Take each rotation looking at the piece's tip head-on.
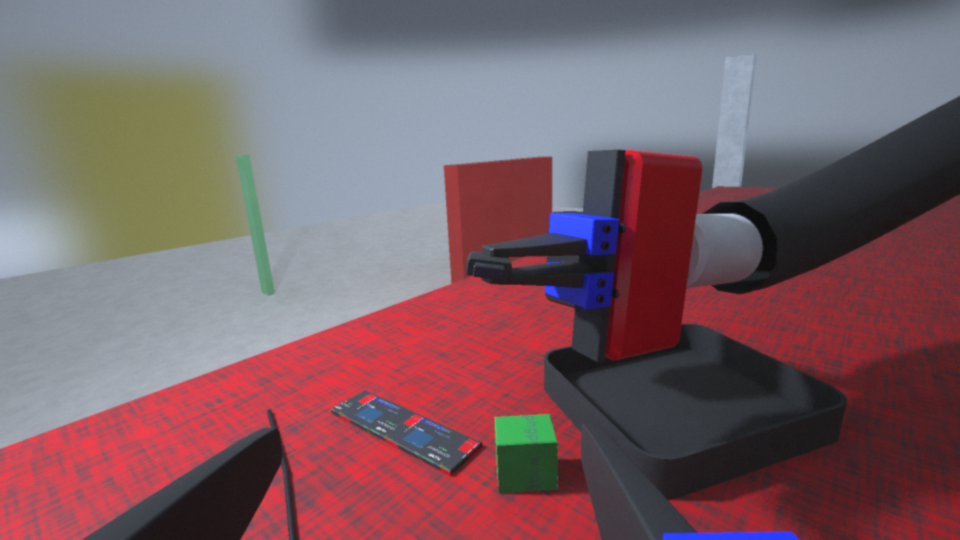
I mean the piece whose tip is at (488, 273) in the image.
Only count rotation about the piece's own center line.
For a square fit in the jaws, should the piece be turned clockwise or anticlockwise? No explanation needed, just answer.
anticlockwise
